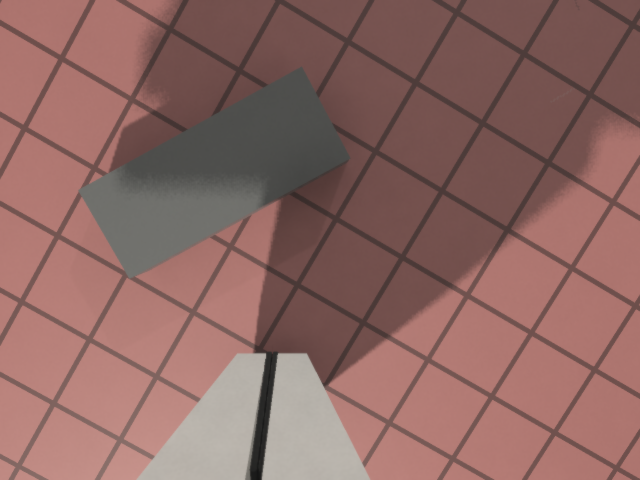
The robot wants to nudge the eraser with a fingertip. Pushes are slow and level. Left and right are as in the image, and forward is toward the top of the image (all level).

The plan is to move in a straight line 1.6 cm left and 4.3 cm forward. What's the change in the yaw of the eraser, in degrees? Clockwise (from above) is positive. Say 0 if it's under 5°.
29
